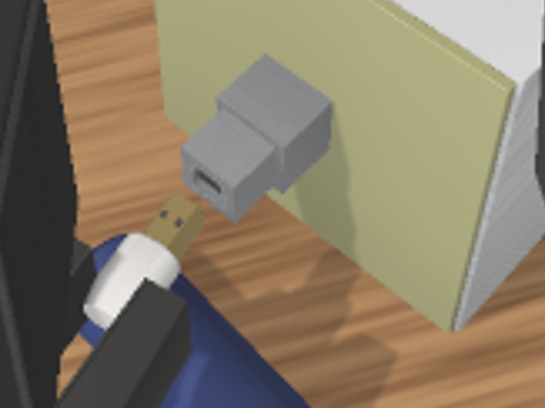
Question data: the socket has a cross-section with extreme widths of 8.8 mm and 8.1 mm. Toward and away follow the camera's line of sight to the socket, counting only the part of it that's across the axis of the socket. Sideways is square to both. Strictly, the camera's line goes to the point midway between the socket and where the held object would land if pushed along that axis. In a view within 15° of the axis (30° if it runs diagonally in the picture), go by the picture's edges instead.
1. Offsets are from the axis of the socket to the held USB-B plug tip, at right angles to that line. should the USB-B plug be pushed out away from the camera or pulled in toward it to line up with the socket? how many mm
pushed out away from the camera, 5 mm

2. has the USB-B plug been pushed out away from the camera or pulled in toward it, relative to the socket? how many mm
pulled in toward the camera, 5 mm

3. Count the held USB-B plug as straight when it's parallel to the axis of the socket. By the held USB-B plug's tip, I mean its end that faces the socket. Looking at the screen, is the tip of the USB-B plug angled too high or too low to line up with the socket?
Too high

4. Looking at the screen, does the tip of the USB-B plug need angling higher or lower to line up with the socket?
Lower

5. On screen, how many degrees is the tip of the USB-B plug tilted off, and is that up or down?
10°, up
